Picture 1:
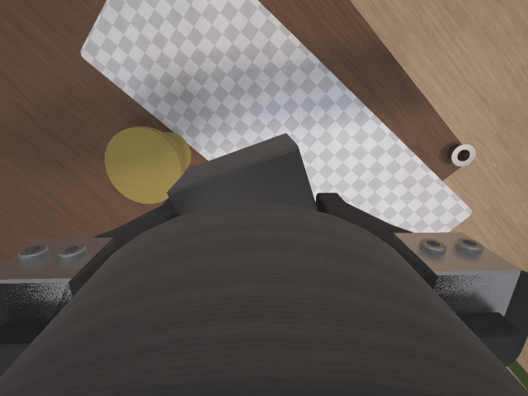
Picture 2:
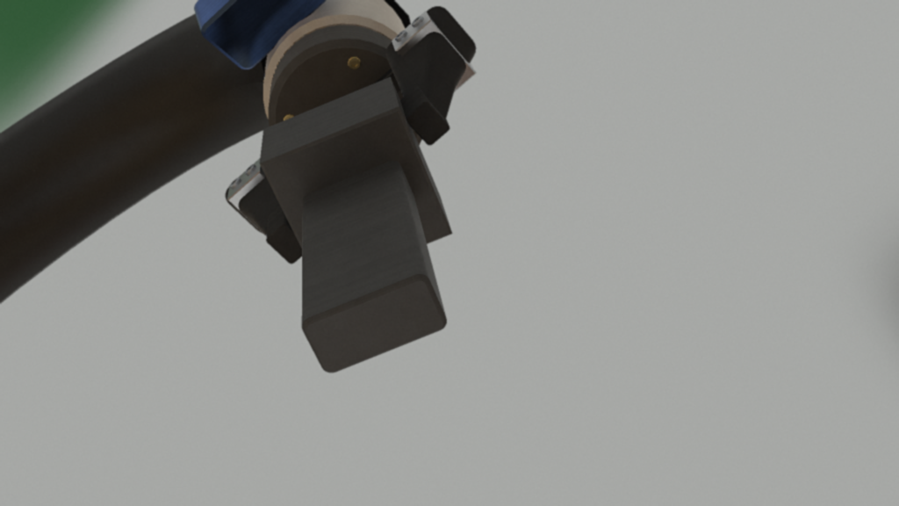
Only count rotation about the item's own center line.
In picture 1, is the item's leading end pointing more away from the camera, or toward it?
away
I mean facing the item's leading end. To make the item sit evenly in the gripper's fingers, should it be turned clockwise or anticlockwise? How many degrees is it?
19 deg anticlockwise
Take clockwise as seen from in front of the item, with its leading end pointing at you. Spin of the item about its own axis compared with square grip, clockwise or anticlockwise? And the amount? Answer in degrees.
19 deg clockwise
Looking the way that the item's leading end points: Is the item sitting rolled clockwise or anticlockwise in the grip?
anticlockwise
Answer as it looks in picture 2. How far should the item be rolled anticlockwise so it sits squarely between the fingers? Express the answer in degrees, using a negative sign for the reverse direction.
19
